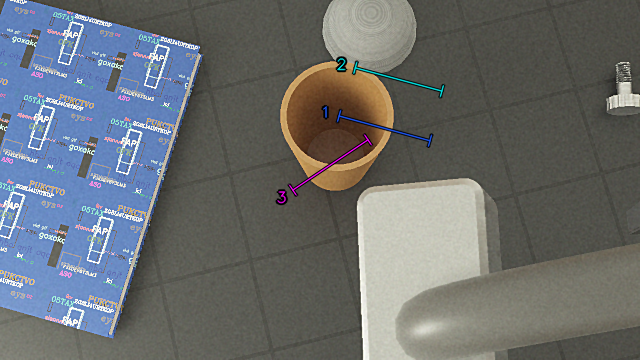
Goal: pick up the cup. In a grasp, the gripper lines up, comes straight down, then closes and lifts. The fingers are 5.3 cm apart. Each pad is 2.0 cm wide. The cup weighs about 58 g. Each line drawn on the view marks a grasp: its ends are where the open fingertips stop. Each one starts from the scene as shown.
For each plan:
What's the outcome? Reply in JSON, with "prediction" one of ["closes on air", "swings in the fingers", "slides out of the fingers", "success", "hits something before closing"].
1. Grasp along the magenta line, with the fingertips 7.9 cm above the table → {"prediction": "hits something before closing"}
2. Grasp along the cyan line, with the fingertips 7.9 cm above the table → {"prediction": "hits something before closing"}
